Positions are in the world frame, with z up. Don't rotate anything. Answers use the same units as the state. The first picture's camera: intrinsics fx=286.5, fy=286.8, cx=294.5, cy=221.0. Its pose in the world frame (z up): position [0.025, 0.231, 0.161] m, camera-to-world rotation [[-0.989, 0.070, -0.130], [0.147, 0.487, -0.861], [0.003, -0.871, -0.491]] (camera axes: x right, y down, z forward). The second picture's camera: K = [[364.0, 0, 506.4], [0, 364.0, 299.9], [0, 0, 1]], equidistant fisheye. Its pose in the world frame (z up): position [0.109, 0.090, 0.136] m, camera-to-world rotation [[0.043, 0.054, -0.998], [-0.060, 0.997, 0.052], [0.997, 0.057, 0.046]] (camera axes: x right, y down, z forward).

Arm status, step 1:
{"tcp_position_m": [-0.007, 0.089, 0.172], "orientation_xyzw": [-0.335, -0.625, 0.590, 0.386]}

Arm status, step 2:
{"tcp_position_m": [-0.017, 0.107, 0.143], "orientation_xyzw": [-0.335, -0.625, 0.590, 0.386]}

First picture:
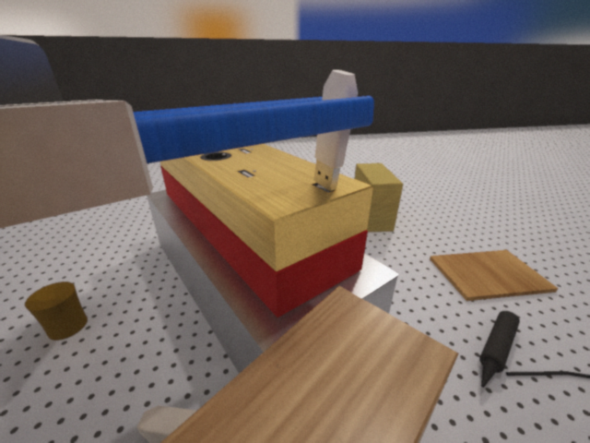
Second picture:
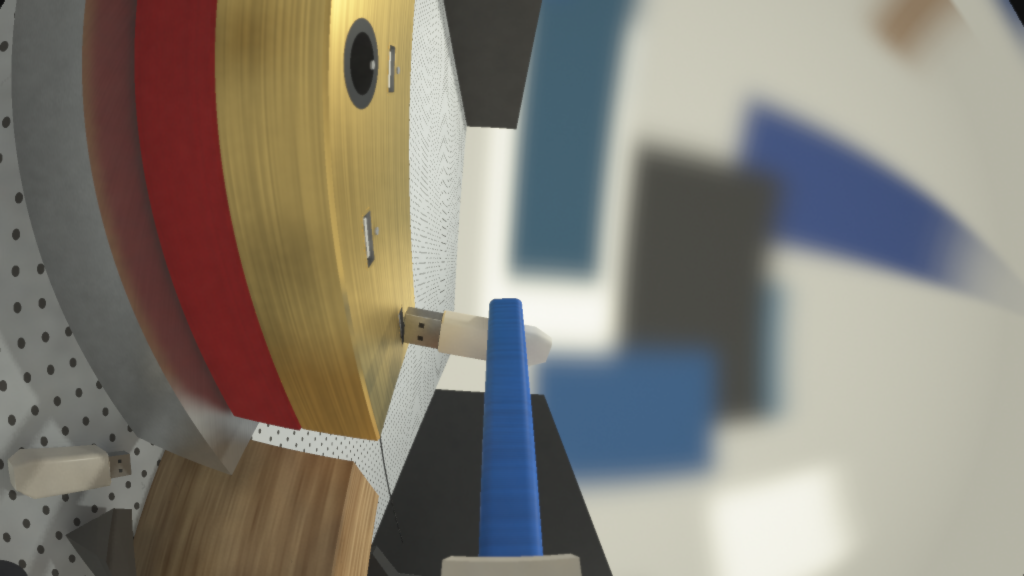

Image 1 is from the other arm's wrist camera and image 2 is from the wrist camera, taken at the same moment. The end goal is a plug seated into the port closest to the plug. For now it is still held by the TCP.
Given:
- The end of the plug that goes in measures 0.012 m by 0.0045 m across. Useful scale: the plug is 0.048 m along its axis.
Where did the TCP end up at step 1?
[-0.007, 0.089, 0.172]
